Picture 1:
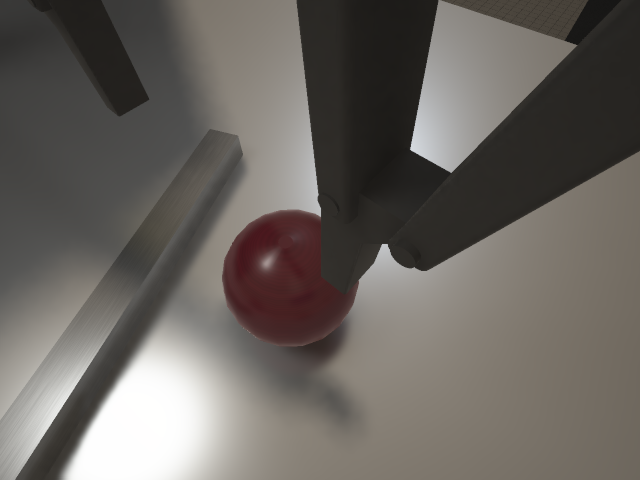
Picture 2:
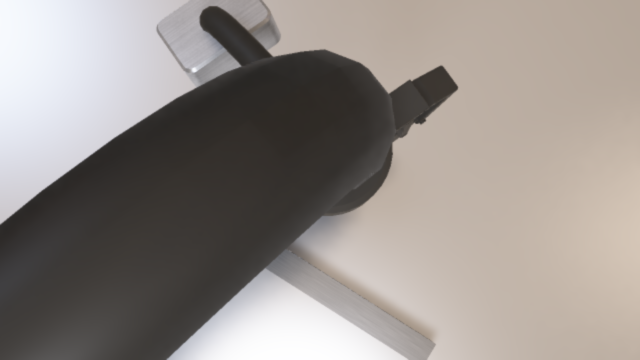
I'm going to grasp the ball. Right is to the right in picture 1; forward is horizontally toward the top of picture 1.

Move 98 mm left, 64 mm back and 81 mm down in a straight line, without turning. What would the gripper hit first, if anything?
Nothing
